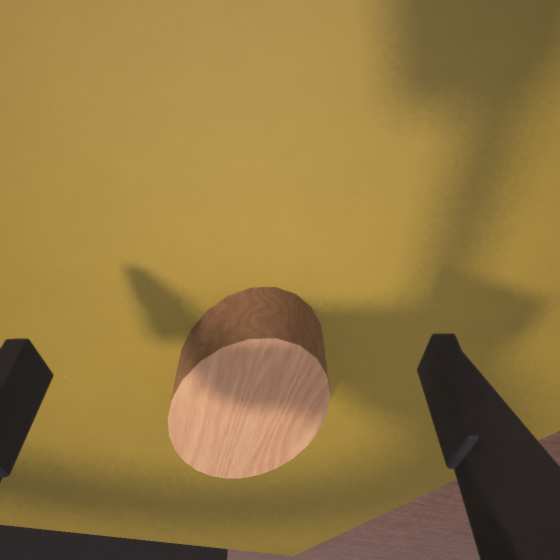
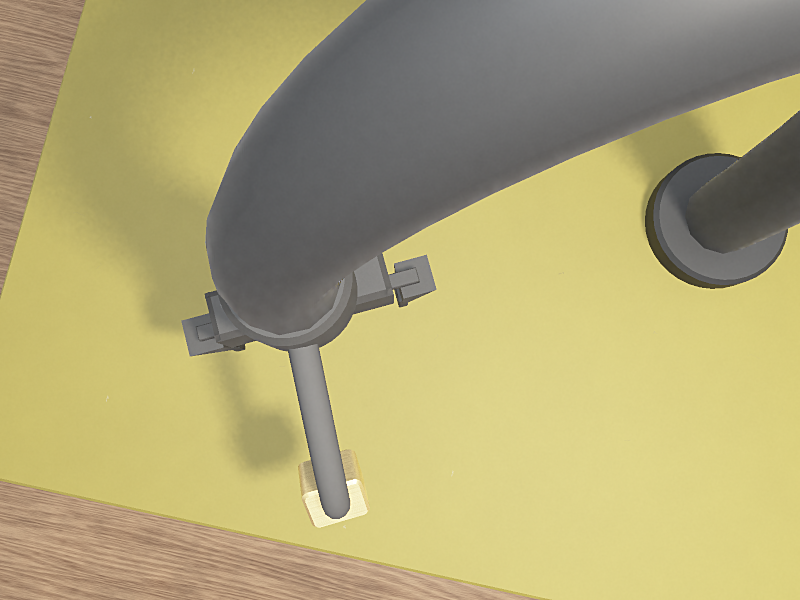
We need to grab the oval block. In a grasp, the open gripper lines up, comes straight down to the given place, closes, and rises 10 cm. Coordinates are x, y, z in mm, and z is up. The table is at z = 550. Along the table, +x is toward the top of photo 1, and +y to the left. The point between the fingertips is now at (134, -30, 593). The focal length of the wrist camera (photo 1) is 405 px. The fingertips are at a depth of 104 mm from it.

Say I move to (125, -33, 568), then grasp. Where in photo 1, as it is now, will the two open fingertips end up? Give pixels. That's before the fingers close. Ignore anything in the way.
(97, 307) and (405, 303)

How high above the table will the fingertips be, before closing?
18 mm

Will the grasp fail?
Yes.

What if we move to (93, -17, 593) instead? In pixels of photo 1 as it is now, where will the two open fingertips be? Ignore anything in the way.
(54, 431) and (353, 426)

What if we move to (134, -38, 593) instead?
(75, 356) and (454, 351)

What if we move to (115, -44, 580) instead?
(129, 357) and (441, 353)
